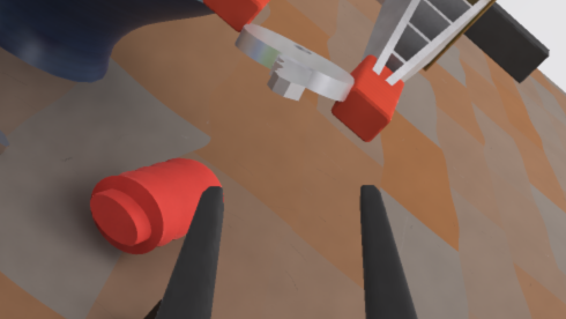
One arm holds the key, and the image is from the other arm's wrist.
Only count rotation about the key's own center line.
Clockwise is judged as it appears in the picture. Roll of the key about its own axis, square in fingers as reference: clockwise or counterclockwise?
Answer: Counterclockwise
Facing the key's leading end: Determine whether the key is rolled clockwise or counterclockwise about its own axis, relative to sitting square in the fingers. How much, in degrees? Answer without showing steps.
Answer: 14° counterclockwise
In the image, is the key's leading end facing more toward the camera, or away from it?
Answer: Toward
